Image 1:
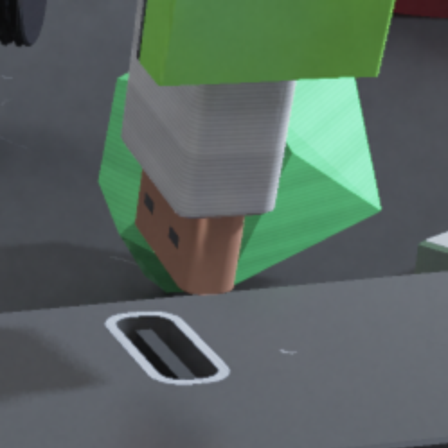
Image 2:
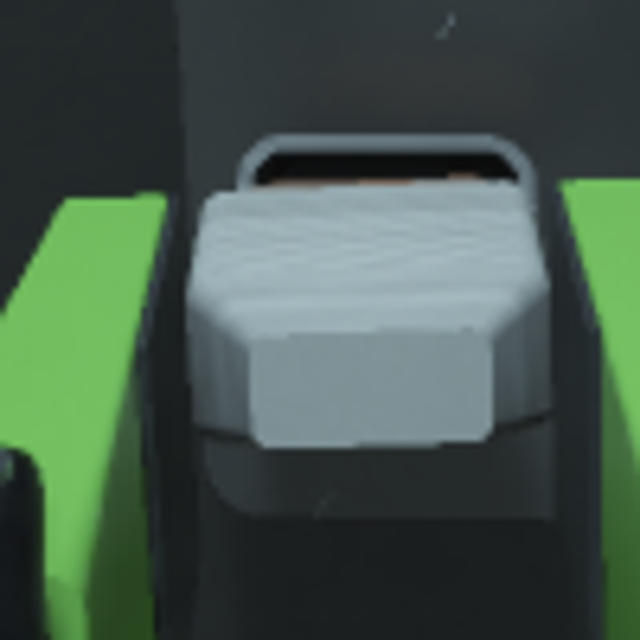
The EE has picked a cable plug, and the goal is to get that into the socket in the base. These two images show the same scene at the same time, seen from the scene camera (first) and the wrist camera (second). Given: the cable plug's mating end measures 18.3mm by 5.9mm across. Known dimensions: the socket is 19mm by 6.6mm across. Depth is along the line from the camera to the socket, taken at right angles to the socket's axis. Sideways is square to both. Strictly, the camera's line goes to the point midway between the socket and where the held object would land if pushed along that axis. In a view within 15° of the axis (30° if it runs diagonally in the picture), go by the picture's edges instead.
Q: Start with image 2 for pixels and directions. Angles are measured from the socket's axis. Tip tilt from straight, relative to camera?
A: 5° away from the camera.
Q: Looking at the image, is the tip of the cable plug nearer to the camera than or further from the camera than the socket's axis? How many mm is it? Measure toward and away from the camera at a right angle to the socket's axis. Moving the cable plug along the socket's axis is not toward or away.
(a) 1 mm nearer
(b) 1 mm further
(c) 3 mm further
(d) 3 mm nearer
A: a
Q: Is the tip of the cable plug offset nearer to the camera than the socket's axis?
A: Yes
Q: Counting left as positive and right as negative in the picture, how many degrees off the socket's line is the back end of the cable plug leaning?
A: -6°
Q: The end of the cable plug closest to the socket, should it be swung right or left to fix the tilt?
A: It should be swung right.
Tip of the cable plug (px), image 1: [182, 255]
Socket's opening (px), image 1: [165, 346]
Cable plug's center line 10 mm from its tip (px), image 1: [195, 167]
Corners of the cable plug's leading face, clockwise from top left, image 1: [129, 219], [181, 216], [239, 294], [184, 297]
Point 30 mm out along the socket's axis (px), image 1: [182, 69]
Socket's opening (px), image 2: [386, 194]
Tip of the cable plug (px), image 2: [366, 222]
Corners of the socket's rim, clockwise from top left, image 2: [251, 149], [519, 150], [521, 239], [256, 238]
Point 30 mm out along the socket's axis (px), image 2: [326, 344]
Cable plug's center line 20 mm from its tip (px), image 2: [369, 315]
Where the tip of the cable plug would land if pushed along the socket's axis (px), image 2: [384, 177]
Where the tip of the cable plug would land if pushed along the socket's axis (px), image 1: [176, 345]
